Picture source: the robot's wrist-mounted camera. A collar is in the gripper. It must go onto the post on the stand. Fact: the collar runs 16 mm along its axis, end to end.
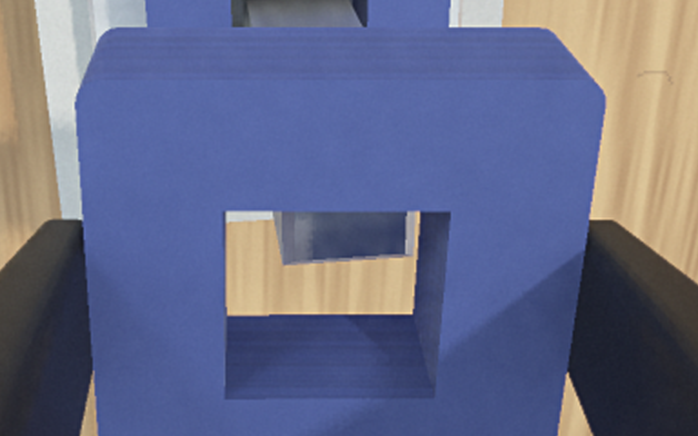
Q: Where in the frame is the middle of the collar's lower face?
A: [322, 232]
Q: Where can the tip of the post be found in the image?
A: [350, 209]
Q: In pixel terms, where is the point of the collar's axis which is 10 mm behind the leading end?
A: [329, 279]
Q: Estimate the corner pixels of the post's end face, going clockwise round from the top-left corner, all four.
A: [293, 162], [409, 154], [405, 253], [294, 261]
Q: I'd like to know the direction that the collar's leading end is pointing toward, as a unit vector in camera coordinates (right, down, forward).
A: [-0.01, -0.41, 0.91]
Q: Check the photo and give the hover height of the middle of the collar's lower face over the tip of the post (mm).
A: 7.0
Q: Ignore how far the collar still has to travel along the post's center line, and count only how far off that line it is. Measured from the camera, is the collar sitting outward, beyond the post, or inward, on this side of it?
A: Inward
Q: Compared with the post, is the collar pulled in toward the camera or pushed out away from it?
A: Pulled in
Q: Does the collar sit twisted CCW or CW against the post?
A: It sits twisted 2° CW.
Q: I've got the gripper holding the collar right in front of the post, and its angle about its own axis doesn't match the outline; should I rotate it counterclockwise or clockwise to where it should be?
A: Rotate it 2° counterclockwise.
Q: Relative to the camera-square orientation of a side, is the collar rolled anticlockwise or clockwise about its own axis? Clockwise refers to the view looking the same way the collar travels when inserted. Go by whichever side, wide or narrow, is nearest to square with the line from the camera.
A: Clockwise
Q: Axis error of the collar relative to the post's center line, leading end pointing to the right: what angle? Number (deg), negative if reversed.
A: 3
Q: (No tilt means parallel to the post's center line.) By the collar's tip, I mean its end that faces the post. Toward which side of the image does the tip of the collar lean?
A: Right
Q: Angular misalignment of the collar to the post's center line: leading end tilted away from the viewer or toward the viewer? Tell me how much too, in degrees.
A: 3° away
